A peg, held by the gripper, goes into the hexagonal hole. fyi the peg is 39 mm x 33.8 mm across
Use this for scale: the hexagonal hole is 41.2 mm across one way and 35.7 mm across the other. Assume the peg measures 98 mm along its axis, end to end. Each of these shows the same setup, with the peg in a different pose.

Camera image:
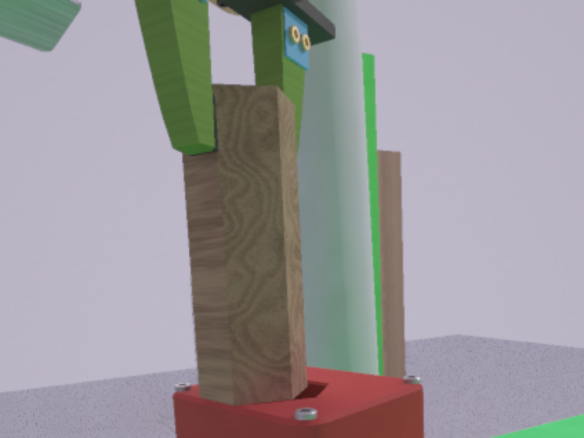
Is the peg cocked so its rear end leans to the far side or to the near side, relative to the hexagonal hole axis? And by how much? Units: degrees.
0°
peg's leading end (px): (254, 391)

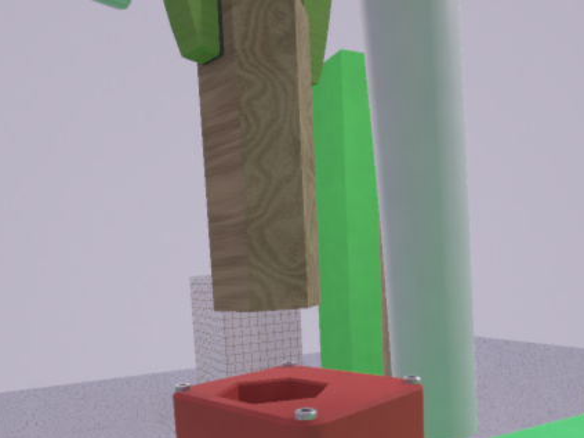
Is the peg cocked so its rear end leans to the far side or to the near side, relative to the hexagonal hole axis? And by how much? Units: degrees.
0°
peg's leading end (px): (268, 307)

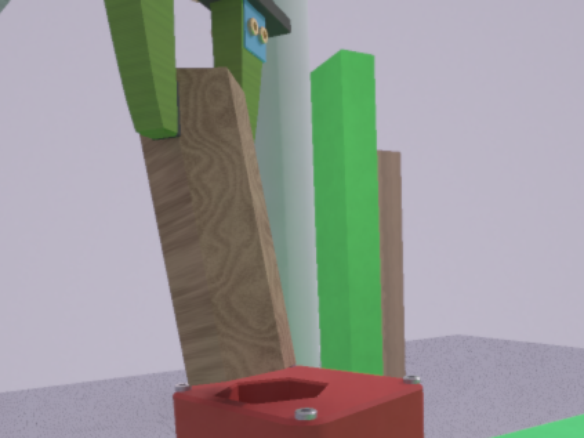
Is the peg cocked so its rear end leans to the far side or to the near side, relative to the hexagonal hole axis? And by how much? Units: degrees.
far side, 7°
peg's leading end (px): (244, 374)
